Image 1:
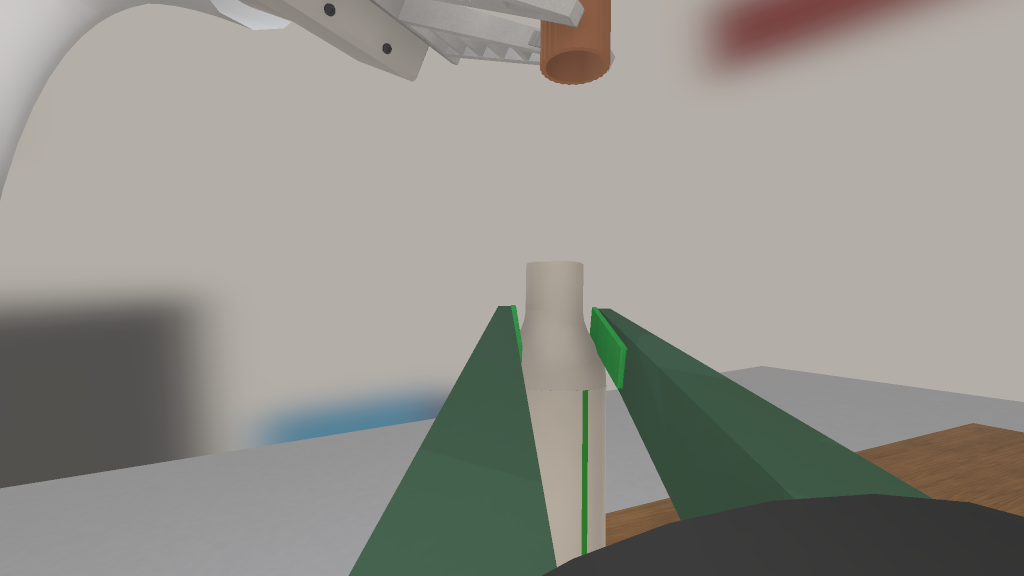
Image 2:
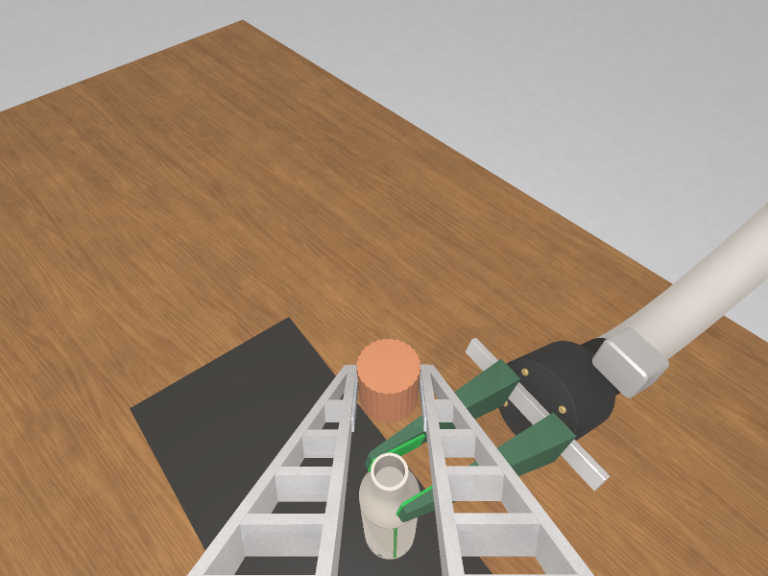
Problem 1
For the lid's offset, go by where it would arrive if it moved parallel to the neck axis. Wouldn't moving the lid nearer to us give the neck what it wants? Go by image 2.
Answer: Yes
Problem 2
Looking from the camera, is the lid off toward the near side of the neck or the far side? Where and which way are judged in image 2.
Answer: Far side
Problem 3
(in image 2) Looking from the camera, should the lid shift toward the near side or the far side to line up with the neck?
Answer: Near side
